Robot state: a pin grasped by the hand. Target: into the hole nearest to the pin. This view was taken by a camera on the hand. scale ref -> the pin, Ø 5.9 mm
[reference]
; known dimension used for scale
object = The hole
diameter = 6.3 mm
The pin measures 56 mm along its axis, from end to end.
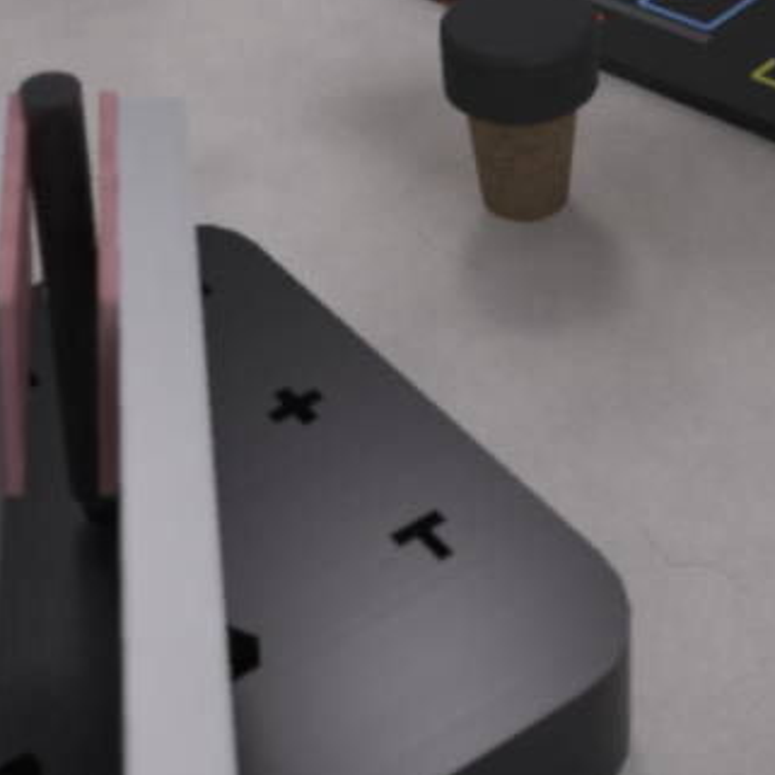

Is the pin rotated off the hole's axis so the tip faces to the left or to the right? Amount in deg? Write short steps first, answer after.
Tip at [98, 507]
50 mm back along its center line: [56, 144]
If it were straight, that would be at [5, 142]
The difference has a component of 49.0 px to the right
At about 10.65 px/mm, that's 49.0 / 10.65 = 4.6 mm
Its rear end leans asin(4.6 / 50) = 5° that way, so its tip points to the left
Final answer: left, 5°

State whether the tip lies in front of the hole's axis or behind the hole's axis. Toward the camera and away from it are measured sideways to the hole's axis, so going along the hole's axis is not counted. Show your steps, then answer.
Tip at [98, 507], hole at [109, 503]
Gap along the axis ≈ 0.8 mm
Pushed straight in, it lands at [99, 512]
Its miss has a component of 6.3 px toward the viewer
Scale that way ≈ 6.53 px/mm
Offset = 6.3 / 6.53 = 1.0 mm
Final answer: in front

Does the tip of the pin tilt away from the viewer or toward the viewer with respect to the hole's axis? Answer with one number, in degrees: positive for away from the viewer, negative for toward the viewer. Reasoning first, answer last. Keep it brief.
If it were straight, the pin would be seen about 44° from end-on
It's seen about 42° from end-on
Its rear end leans 44 - 42 = 2° toward the viewer, so its tip points away from the viewer
Final answer: 2

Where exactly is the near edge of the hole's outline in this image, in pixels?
[114, 523]

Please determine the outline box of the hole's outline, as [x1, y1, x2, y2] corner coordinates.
[82, 483, 137, 525]

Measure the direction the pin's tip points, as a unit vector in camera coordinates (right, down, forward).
[0.07, 0.80, 0.60]

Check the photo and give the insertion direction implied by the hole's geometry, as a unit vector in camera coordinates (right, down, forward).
[0.17, 0.80, 0.58]
